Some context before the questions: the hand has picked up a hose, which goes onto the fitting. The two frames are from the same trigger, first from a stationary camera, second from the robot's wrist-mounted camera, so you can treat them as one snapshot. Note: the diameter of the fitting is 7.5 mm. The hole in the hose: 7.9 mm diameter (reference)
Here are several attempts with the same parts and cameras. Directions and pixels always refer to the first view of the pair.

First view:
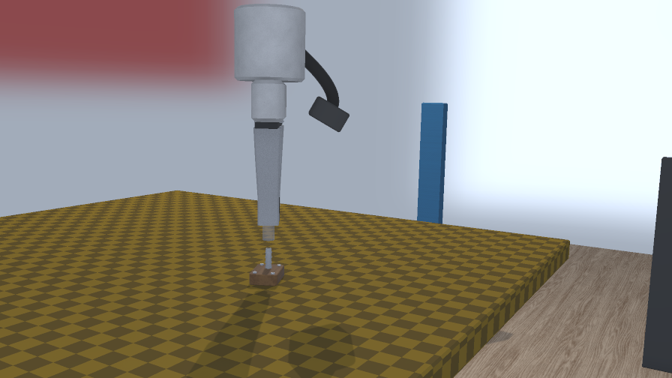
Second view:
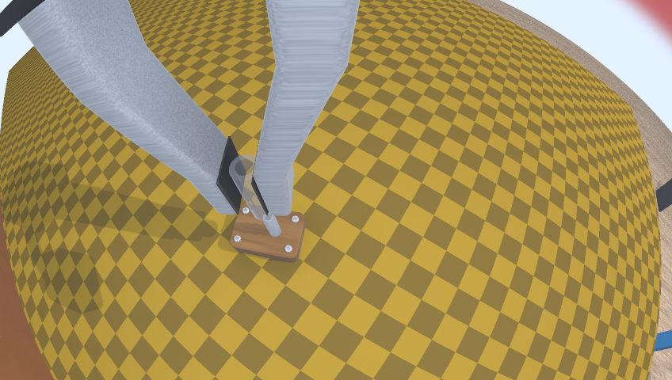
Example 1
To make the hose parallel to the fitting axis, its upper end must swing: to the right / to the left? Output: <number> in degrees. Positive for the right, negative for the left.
0

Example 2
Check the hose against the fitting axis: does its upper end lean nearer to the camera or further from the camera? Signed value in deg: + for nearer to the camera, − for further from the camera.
0

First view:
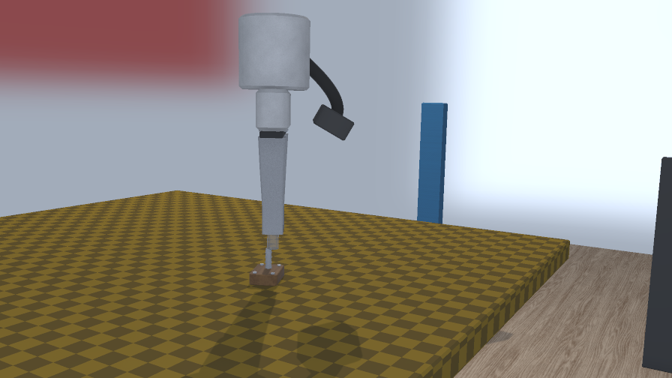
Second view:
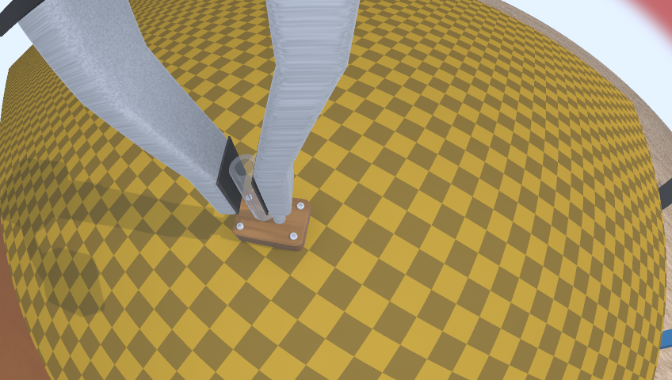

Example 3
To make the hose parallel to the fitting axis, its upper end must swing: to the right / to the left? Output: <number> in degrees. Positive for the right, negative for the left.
0

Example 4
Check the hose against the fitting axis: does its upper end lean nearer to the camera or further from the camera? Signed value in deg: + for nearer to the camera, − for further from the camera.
0
